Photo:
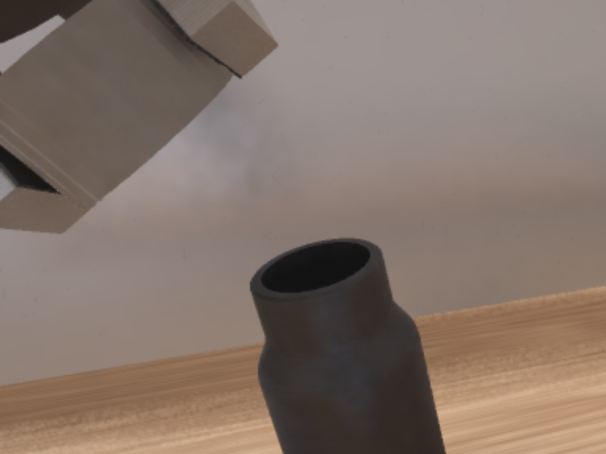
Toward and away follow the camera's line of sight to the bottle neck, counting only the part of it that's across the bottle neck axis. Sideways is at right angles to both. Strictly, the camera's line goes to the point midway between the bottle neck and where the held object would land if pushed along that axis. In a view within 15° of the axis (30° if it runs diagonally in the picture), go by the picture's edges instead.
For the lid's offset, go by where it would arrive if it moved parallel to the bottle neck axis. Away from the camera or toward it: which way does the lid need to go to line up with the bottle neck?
away
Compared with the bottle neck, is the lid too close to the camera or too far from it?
Too close
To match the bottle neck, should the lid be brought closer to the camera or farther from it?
Farther
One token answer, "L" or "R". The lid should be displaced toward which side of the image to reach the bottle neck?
R
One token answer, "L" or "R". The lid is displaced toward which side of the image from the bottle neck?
L
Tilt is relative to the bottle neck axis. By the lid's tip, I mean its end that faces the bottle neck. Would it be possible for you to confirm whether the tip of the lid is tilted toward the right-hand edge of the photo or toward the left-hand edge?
It is tilted toward the right-hand edge.
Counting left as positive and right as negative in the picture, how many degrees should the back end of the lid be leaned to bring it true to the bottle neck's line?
-29°
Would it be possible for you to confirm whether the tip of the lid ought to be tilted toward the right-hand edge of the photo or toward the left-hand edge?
It ought to be tilted toward the left-hand edge.
